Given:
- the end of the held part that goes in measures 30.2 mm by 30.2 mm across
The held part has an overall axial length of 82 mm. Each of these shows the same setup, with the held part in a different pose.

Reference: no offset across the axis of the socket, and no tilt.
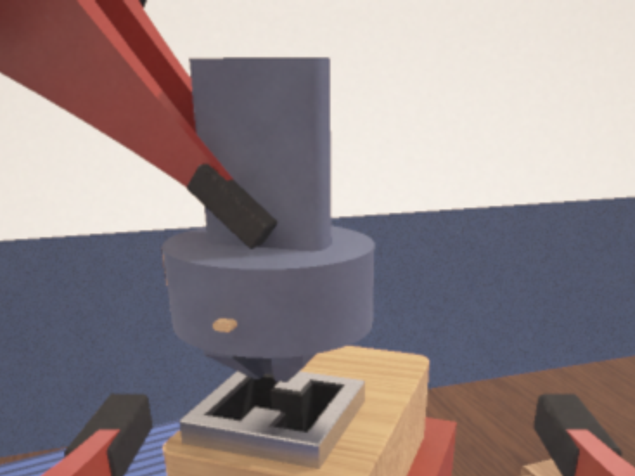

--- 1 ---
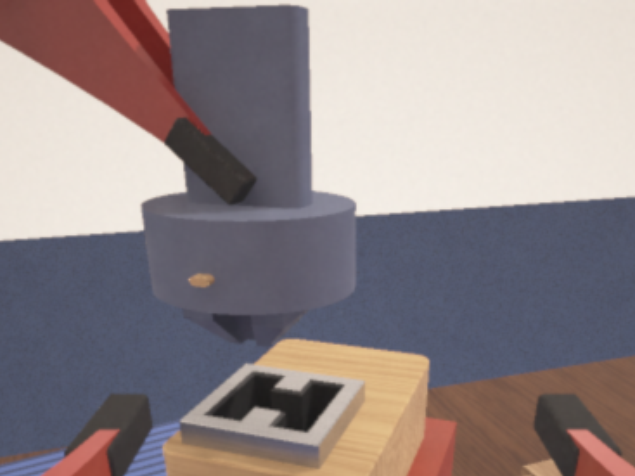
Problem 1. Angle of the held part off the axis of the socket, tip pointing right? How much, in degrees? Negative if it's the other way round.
0
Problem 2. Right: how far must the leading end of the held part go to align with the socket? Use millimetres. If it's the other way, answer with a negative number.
4.7
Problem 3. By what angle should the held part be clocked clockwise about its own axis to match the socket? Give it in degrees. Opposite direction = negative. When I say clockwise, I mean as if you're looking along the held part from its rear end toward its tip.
0
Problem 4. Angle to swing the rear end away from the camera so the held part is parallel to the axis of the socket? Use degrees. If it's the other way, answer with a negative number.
-1

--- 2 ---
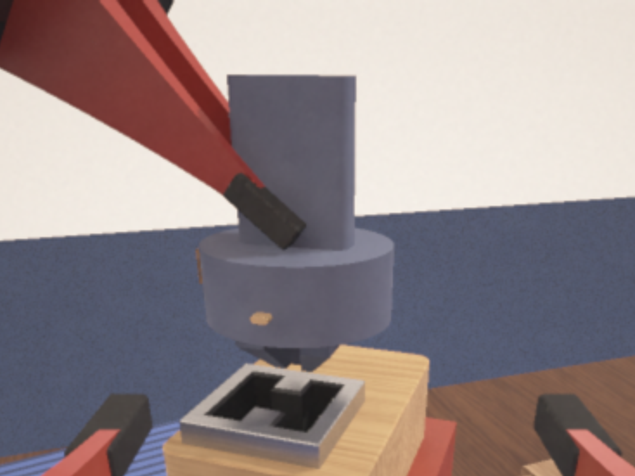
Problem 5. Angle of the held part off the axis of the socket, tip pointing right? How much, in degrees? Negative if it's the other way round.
0
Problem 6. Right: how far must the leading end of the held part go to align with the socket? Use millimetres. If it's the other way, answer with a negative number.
-7.8
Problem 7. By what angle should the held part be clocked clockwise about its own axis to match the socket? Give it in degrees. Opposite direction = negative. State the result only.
1
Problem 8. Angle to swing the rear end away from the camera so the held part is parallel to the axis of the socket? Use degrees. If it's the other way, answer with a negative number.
0

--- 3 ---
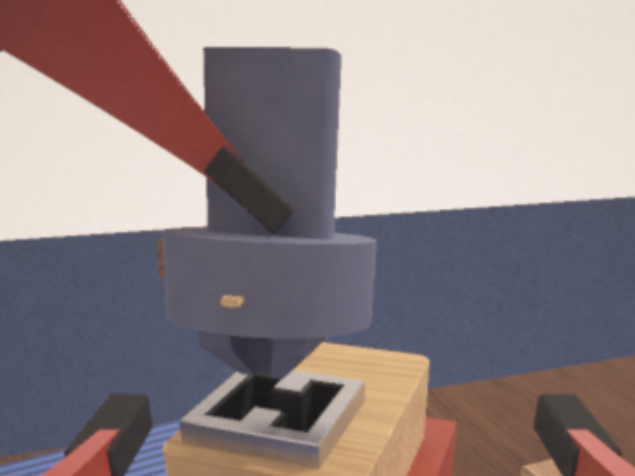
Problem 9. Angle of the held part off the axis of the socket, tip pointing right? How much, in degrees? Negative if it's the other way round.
-4
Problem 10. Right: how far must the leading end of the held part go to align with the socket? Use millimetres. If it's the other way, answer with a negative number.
2.1
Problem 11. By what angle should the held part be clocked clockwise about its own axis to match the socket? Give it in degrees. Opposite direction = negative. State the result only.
6
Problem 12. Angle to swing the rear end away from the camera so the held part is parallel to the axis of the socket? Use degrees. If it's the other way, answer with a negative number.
-8

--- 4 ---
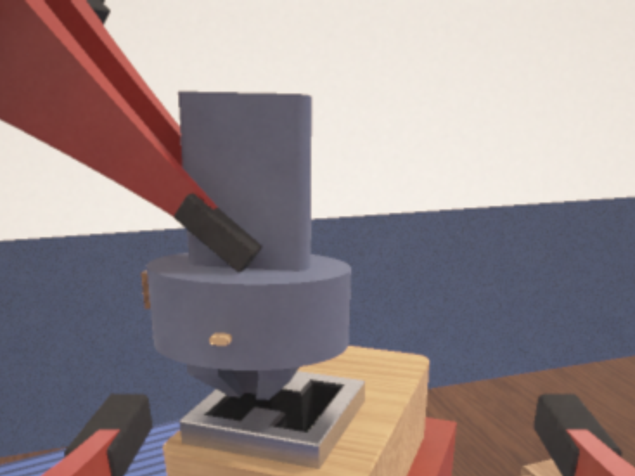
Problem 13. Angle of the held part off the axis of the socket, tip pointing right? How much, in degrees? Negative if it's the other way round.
-2
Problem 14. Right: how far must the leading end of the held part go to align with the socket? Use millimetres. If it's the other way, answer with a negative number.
7.1
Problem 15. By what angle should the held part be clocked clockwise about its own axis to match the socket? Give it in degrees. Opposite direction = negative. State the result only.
10
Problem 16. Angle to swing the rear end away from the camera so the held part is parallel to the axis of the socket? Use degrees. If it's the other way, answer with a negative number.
-5

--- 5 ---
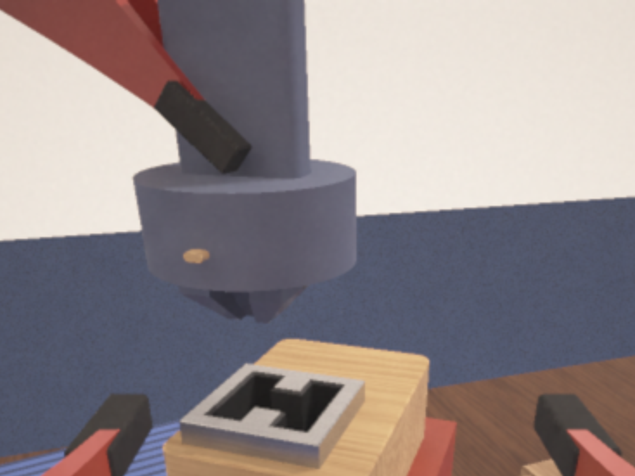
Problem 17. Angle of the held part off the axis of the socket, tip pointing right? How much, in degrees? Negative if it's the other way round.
1
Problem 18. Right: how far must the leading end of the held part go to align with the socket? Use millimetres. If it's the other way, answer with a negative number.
4.4
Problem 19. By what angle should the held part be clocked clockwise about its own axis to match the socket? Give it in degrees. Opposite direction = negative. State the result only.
-1
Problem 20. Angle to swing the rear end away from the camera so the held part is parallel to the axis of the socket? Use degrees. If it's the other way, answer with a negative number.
2

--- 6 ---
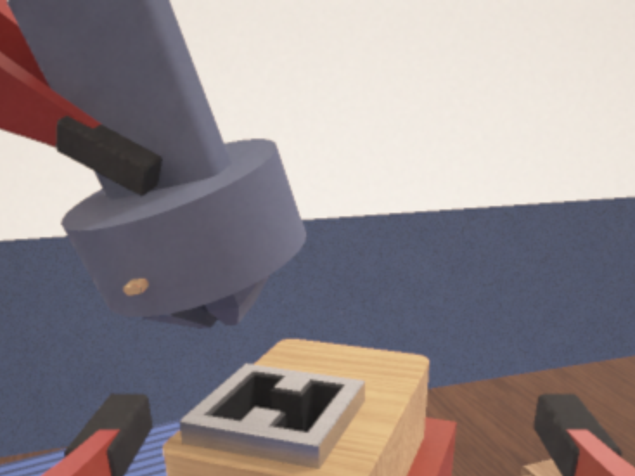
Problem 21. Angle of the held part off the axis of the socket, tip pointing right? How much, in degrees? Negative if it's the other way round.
17
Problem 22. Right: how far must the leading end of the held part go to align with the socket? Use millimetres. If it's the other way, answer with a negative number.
12.7
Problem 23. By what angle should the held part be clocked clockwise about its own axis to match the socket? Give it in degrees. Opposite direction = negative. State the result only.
0
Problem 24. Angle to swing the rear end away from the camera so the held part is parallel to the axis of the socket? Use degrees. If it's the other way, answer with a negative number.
6

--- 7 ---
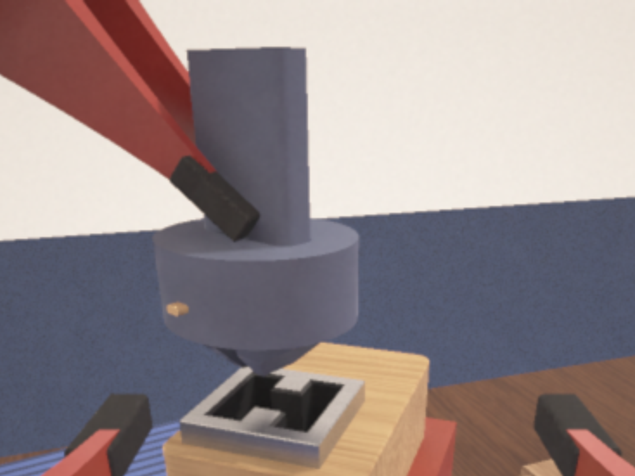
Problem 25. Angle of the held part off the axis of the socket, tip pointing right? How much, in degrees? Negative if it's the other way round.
0
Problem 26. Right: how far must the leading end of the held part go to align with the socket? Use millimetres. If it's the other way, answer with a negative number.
3.4
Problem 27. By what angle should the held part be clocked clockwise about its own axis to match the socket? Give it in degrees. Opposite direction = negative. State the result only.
-22
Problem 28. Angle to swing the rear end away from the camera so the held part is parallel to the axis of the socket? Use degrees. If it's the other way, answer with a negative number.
0
